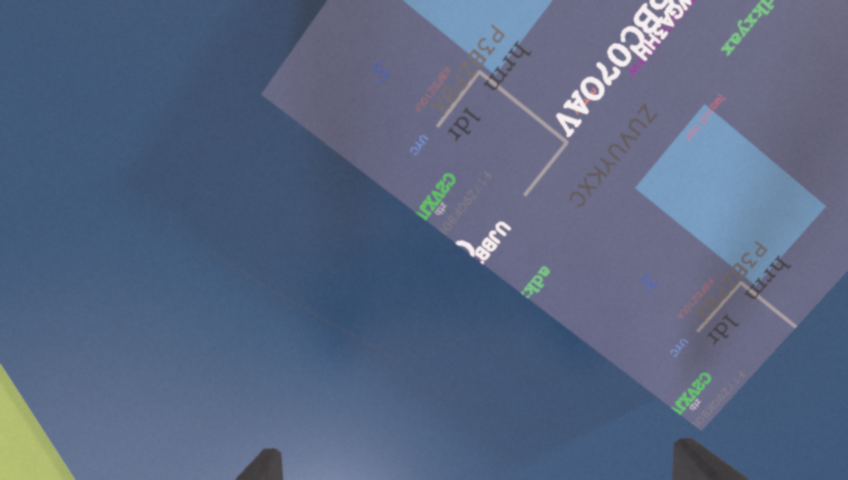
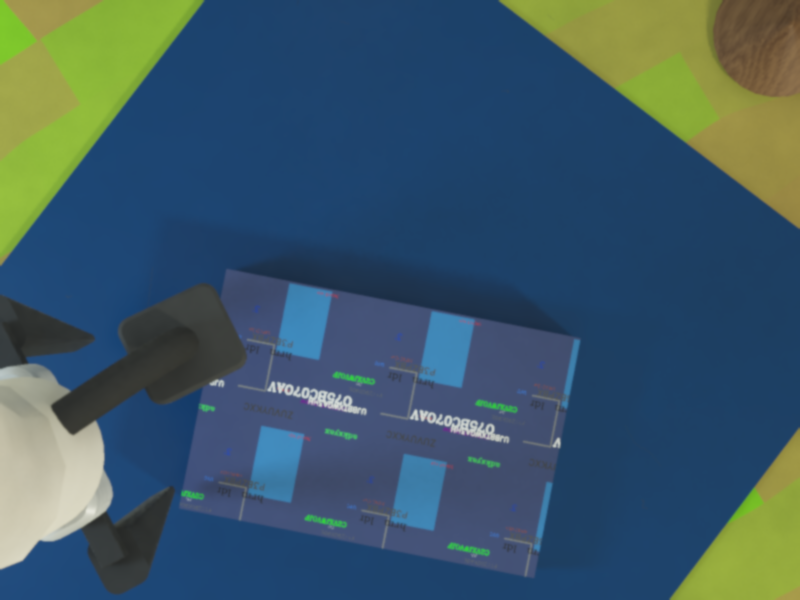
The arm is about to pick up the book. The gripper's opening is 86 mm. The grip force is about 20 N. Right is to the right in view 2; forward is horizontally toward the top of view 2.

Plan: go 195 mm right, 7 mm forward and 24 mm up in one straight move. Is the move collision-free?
Yes.
